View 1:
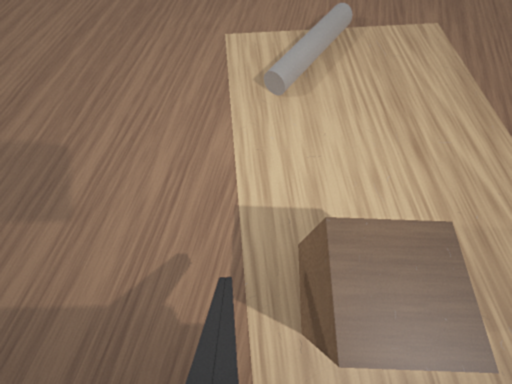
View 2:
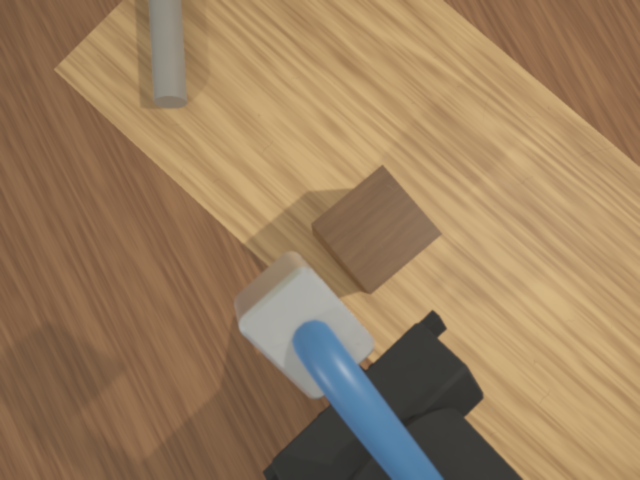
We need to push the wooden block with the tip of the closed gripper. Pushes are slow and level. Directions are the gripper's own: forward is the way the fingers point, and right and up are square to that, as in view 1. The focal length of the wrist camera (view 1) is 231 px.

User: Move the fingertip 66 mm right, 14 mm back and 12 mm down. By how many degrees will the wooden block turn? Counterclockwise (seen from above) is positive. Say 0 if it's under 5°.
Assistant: 32
